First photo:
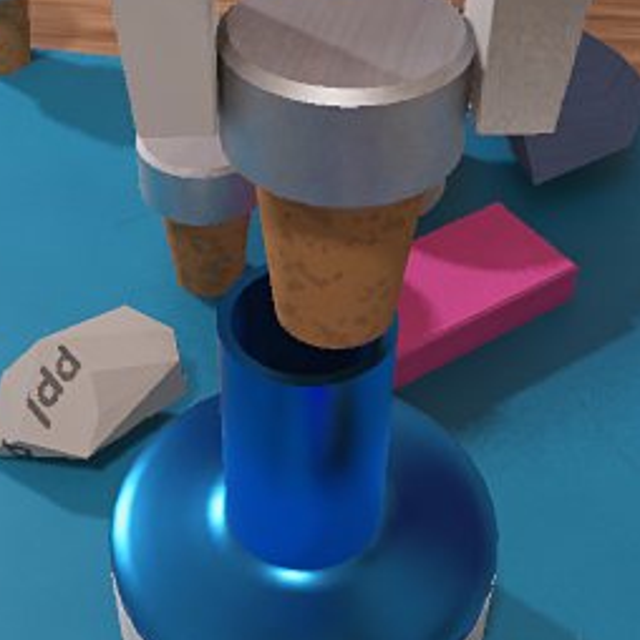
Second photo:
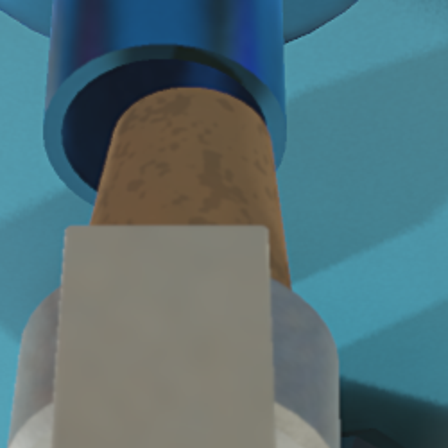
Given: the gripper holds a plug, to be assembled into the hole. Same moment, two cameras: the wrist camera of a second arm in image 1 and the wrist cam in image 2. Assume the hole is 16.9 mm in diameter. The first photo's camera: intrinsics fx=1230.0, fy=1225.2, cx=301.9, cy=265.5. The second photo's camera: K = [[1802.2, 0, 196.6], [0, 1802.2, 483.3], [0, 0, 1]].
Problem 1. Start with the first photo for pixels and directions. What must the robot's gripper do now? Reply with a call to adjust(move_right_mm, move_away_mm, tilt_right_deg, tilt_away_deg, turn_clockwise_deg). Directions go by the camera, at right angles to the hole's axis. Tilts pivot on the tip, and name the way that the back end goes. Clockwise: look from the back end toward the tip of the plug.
adjust(-2.9, 2.1, 0, -2, 0)
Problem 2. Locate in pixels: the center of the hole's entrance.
[307, 318]
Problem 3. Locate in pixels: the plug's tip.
[335, 306]
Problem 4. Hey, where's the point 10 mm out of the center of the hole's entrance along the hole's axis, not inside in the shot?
[309, 250]
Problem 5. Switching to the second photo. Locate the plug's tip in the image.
[192, 148]
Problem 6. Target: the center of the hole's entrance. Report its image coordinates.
[164, 138]
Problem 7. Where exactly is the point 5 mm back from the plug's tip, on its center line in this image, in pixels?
[189, 193]
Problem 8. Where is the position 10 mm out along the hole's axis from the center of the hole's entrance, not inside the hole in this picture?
[162, 228]
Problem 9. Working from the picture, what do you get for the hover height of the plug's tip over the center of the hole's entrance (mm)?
4.0 mm
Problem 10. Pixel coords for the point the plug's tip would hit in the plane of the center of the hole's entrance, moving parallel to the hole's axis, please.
[192, 113]
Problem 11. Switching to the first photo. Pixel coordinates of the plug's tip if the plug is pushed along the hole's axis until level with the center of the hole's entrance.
[334, 332]
